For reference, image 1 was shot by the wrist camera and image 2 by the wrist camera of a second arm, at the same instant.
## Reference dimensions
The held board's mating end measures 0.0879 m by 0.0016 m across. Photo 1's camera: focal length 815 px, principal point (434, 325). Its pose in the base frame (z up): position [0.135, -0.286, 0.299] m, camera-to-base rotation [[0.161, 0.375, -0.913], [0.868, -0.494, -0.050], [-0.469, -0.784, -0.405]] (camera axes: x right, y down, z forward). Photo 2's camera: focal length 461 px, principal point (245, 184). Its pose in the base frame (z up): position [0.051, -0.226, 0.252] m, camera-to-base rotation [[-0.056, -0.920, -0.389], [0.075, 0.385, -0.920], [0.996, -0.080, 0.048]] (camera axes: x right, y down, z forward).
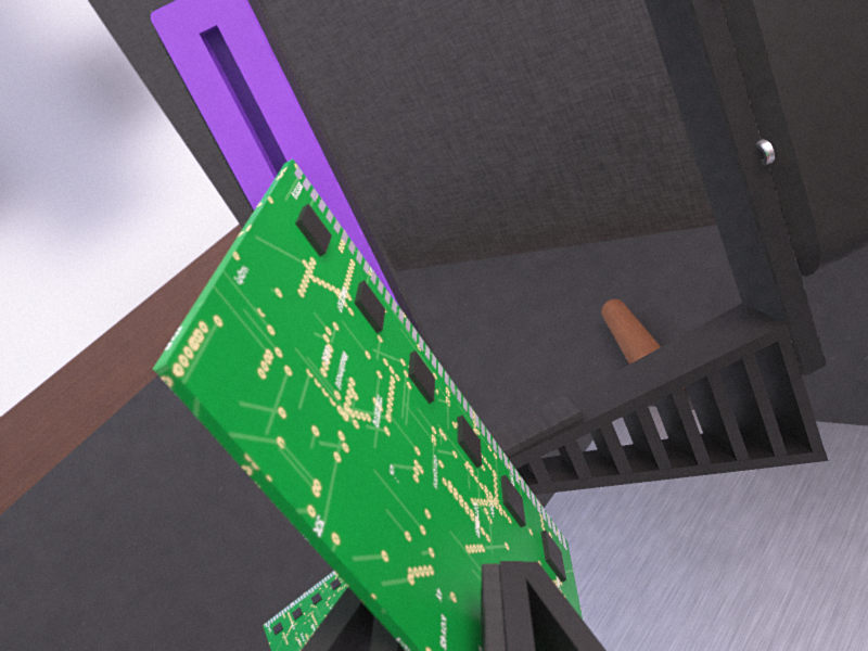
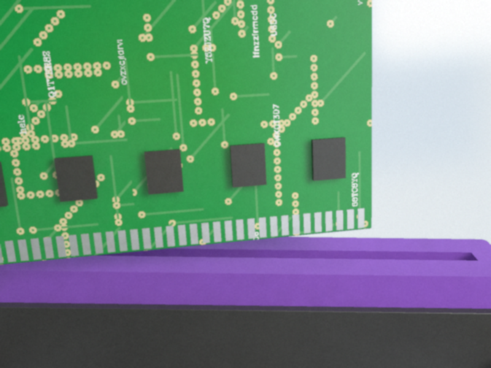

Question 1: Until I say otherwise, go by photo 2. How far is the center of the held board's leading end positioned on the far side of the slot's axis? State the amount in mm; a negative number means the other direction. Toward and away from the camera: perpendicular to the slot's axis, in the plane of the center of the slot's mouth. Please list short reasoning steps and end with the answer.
Photo 2: leading end at (125, 251), slot at (244, 253)
Photo 1: leading end at (442, 374), slot at (340, 284)
Let g be the gap along the axis, d the offset away from photo 2's camera, and s the offset to the right in photo 2
s ≈ -21.6 mm
In photo 2 it looks 0.1 mm out along the axis: 0.86 g + 0.51 d + 0.07 s = 0.1
In photo 1 it looks 16.2 mm across the axis (right is positive): -0.86 d - 0.5 s = 16.2
Solving: g = 5.6 mm, d = -6.3 mm
So: -6.3
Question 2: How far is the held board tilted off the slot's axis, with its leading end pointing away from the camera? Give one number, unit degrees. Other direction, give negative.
-11
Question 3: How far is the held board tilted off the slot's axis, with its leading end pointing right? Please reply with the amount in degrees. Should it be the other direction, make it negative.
2
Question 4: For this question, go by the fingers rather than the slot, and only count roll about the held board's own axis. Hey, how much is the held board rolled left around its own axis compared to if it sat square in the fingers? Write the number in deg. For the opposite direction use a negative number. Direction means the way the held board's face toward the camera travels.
-31
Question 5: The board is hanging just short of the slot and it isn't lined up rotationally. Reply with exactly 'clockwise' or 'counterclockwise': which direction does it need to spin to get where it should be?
clockwise
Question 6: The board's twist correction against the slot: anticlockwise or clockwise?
The twist correction is clockwise.
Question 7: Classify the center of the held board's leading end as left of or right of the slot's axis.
Left
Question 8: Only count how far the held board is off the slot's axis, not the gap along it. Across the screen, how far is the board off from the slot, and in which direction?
21.6 mm to the left
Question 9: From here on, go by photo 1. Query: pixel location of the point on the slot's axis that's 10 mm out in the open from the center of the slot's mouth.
(341, 302)
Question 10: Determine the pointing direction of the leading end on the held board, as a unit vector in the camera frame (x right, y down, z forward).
[0.01, -0.45, 0.89]
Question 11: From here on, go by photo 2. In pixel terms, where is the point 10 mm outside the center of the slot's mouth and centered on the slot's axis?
(245, 207)
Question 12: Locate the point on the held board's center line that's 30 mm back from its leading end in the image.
(104, 71)
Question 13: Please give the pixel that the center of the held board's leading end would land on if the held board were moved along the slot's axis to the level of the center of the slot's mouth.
(127, 279)
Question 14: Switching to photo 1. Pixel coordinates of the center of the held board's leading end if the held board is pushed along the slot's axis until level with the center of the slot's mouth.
(438, 362)
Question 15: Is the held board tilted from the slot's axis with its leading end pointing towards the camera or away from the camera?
Towards
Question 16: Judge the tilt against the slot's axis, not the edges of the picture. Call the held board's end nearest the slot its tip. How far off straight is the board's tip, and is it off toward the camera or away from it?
6°, toward the camera
